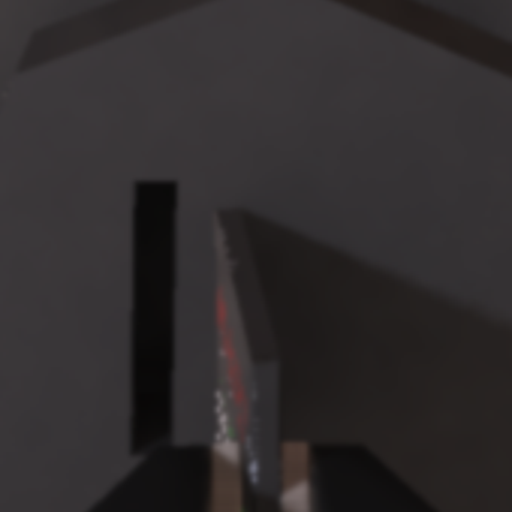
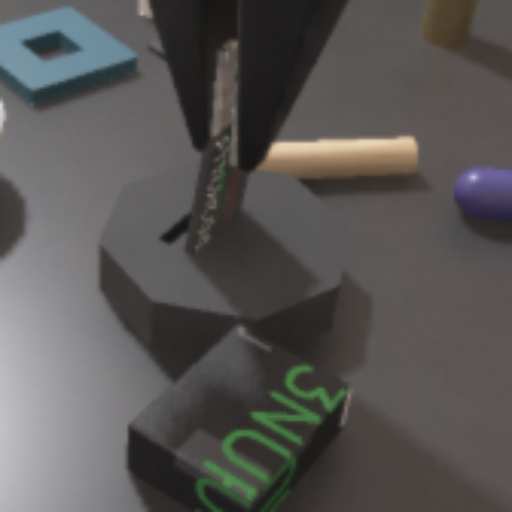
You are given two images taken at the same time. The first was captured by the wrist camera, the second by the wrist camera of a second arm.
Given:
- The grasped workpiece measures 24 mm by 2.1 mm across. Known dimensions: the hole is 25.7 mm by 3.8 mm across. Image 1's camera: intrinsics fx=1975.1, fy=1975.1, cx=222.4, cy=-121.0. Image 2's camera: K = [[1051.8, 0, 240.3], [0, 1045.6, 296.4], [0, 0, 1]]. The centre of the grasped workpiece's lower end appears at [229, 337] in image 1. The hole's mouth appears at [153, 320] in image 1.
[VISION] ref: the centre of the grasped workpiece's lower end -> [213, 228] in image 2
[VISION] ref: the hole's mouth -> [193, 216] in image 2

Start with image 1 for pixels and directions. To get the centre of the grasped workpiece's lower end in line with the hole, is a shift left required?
yes
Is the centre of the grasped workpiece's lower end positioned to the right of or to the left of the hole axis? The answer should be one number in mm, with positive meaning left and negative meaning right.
-6.8
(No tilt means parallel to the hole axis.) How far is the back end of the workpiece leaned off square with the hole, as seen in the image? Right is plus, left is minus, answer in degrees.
6°
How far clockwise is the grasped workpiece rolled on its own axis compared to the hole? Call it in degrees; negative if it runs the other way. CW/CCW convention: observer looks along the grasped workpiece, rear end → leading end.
-2
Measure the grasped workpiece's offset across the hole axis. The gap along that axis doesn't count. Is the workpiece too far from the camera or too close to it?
Too far from the camera, by 1.0 mm.
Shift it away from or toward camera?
Toward
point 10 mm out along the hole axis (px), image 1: [147, 368]
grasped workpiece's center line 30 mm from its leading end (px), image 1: [265, 505]
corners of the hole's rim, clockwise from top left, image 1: [133, 180], [177, 181], [172, 456], [129, 455]
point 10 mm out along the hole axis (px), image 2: [196, 184]
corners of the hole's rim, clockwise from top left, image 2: [157, 238], [215, 189], [228, 195], [170, 245]
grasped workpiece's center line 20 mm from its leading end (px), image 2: [227, 165]
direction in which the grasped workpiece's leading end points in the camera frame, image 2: [-0.17, 0.70, 0.69]
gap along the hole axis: 0.3 mm
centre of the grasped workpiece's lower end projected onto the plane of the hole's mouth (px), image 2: [213, 229]
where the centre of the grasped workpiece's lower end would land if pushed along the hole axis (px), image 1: [229, 336]
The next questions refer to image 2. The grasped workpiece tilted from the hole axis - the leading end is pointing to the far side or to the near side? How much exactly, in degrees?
far side, 3°
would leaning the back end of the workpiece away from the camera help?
yes
